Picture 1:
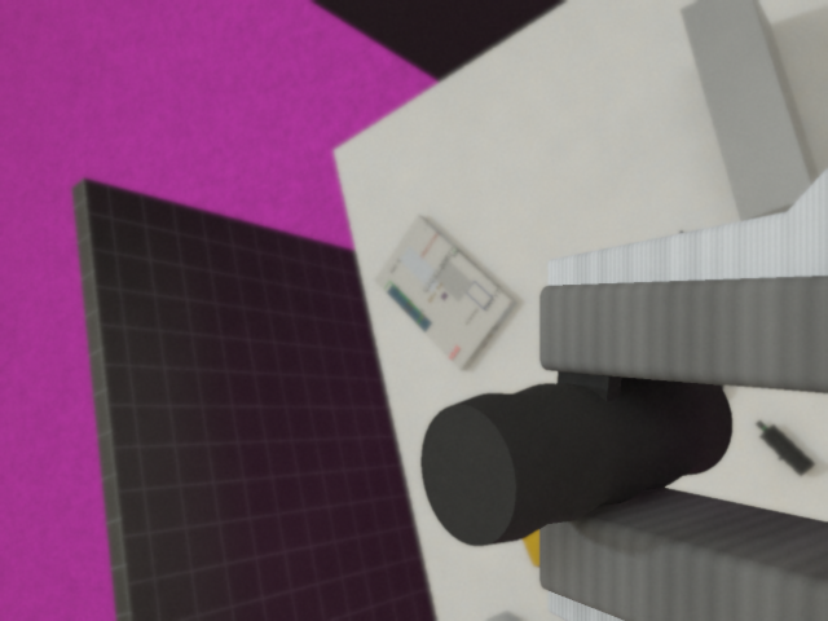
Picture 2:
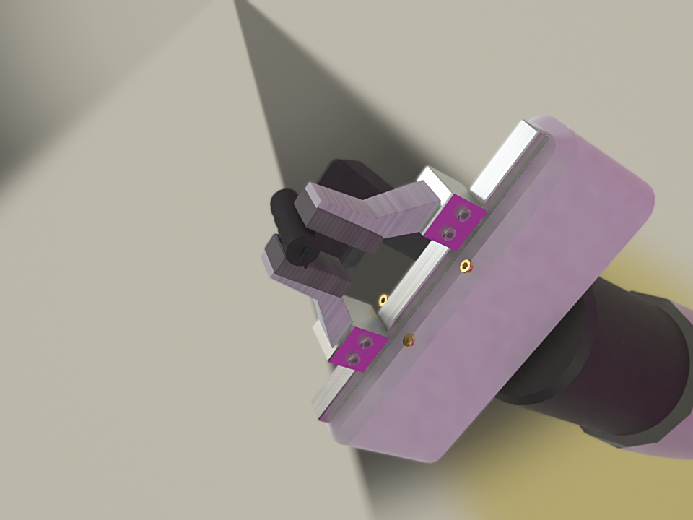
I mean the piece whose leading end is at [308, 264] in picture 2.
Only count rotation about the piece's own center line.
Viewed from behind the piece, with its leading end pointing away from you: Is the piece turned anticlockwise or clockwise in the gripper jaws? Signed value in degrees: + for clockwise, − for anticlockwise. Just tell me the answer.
+9
